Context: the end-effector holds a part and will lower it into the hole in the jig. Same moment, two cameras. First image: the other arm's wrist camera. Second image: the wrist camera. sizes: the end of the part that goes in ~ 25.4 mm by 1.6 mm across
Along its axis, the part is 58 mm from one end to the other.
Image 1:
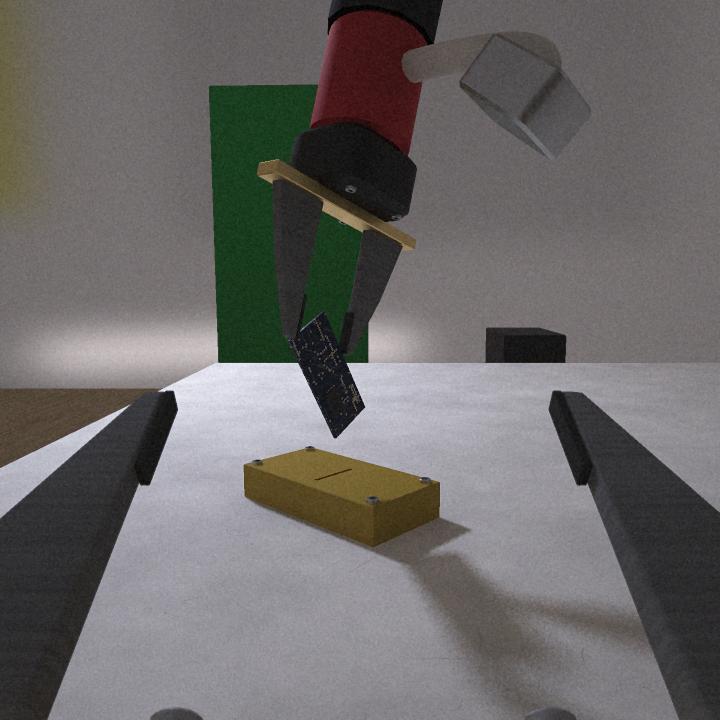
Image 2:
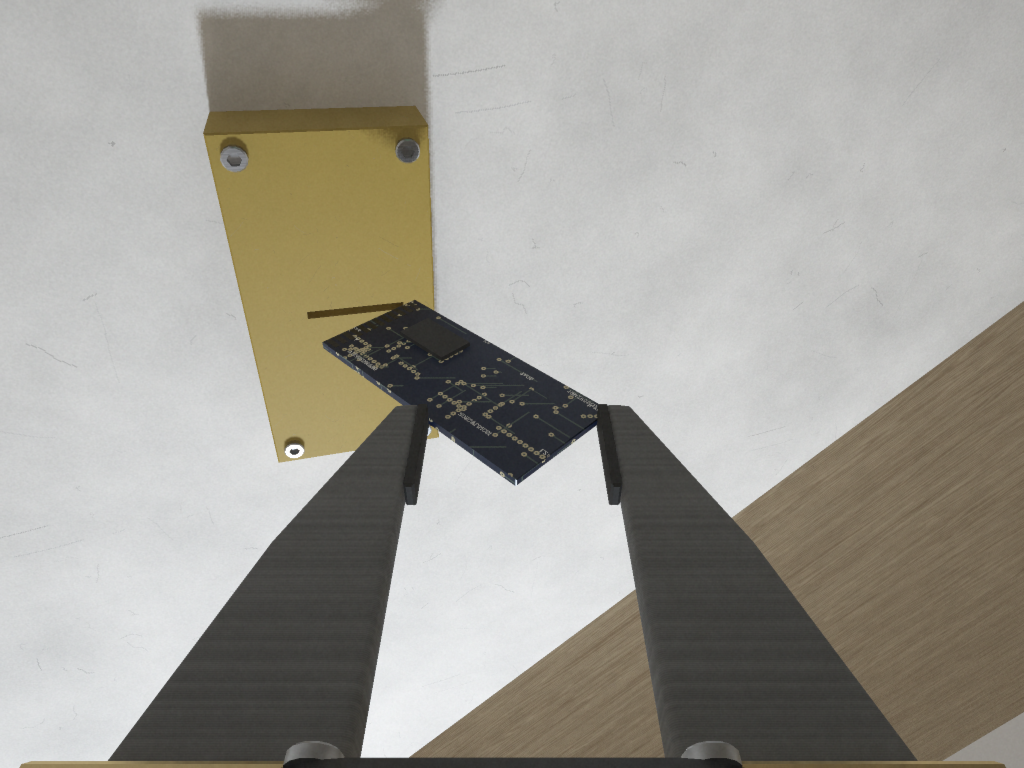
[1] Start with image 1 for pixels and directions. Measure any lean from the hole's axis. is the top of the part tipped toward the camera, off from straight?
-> yes
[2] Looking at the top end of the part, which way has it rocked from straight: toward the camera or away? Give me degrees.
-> Toward the camera, 22°
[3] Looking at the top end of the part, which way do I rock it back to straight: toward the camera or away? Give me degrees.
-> Away from the camera, 22°
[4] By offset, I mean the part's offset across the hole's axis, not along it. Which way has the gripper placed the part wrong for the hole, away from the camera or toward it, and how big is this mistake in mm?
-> Toward the camera, 11.1 mm.
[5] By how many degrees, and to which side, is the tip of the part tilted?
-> 20° to the right
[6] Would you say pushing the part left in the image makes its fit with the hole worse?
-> No
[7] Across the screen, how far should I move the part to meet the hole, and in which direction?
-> 8.5 mm to the left
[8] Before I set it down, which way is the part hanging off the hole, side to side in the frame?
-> Right
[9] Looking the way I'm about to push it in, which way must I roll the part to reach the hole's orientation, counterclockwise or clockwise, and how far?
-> Clockwise, 2°.
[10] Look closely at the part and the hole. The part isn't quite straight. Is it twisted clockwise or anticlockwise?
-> anticlockwise
